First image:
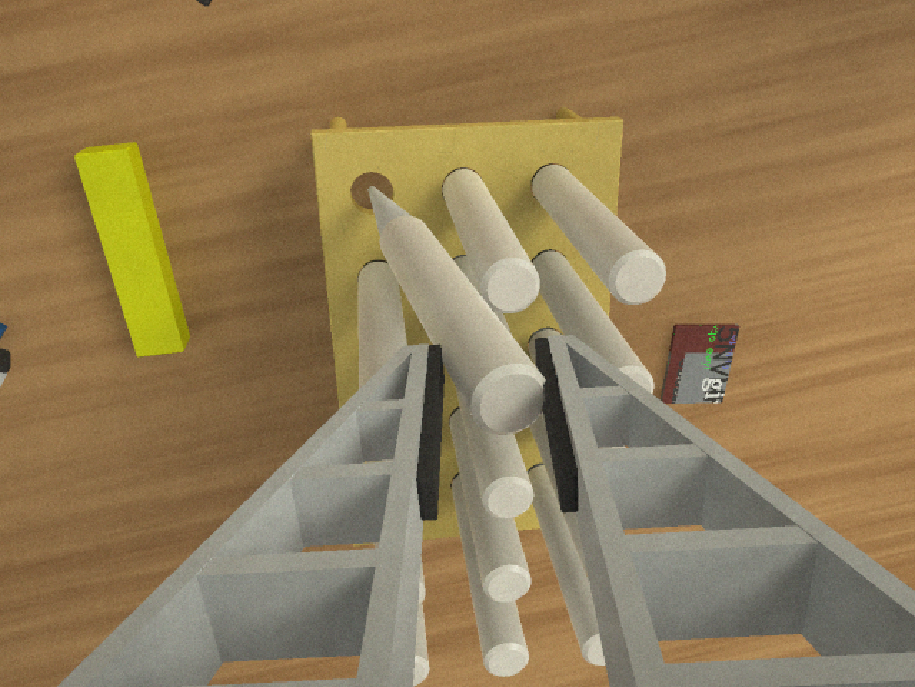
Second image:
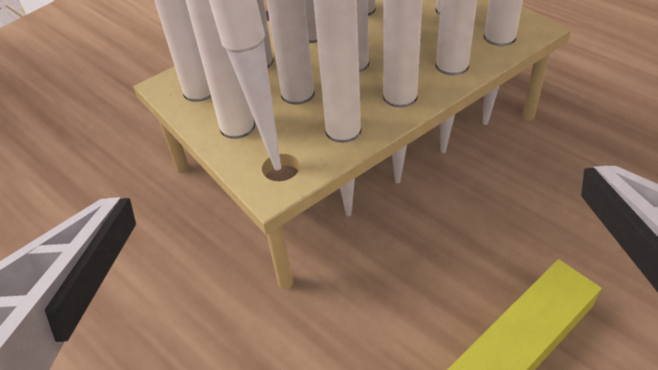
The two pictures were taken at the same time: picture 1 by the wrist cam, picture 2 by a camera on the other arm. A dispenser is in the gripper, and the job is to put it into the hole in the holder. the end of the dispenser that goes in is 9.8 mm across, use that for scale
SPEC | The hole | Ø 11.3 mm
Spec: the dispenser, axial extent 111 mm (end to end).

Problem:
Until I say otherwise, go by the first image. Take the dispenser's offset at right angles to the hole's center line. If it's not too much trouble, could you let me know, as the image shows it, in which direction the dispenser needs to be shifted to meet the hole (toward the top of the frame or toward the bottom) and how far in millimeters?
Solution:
Toward the bottom of the frame, 1 mm
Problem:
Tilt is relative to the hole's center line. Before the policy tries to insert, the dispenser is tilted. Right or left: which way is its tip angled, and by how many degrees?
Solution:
Left, 8 degrees
